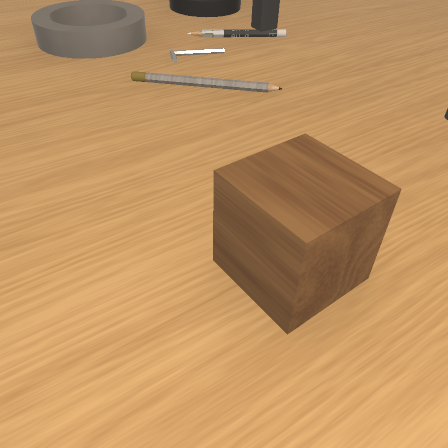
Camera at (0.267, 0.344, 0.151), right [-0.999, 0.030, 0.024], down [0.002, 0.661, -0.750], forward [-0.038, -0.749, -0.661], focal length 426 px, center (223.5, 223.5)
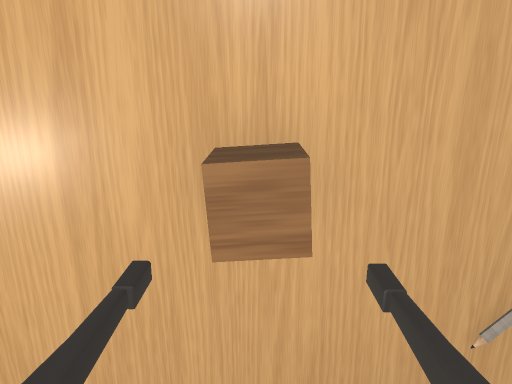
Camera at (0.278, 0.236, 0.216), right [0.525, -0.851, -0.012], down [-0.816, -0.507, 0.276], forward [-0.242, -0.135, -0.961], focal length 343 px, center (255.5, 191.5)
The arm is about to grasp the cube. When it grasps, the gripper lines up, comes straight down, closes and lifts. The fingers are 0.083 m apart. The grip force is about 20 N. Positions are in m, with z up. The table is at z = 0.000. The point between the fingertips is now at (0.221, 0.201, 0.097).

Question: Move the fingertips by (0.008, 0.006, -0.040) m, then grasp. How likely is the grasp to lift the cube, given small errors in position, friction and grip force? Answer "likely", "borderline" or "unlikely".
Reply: unlikely

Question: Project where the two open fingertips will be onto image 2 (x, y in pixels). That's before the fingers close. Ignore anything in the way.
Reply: (173, 212) and (343, 214)

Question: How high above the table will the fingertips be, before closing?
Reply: 0.057 m

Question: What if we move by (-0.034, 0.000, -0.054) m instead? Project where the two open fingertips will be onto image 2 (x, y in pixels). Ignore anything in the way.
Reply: (153, 268) and (301, 270)

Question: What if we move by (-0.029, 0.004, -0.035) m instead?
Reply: (140, 277) and (304, 279)

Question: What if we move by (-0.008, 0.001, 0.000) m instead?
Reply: (140, 284) and (352, 286)
